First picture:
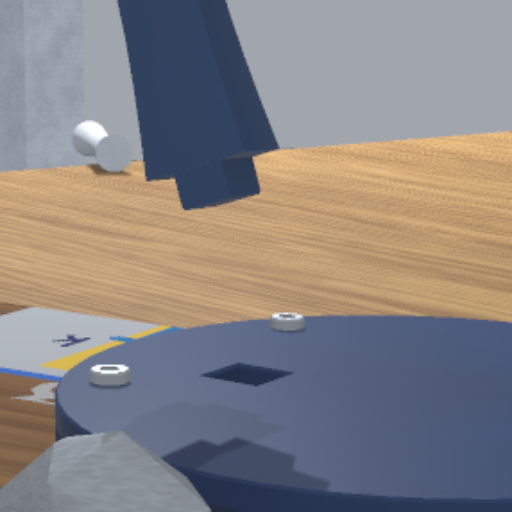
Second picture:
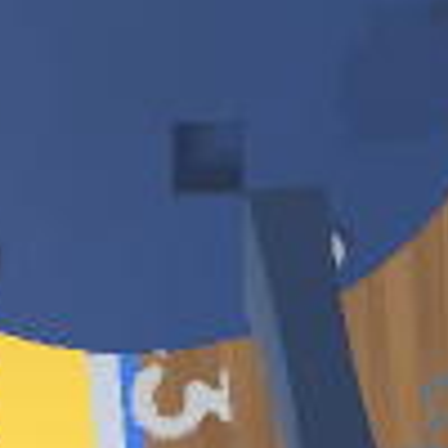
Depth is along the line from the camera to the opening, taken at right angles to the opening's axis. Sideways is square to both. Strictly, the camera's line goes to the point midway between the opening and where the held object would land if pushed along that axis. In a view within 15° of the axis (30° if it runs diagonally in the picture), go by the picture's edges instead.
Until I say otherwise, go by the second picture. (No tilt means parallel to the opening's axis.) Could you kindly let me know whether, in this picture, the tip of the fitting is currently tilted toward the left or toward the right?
The tip is tilted toward the right.
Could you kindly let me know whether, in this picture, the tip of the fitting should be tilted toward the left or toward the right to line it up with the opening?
The tip should be tilted toward the left.
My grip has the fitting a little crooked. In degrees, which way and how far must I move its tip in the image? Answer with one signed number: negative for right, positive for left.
10°
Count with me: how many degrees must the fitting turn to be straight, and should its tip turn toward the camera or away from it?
17 degrees, away from the camera.
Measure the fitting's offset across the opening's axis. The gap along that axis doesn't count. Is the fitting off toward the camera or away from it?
away
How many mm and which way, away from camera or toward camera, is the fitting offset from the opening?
4 mm away from the camera.
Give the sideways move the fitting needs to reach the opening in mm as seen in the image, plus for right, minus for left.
-4 mm
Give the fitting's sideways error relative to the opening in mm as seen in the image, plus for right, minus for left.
+4 mm
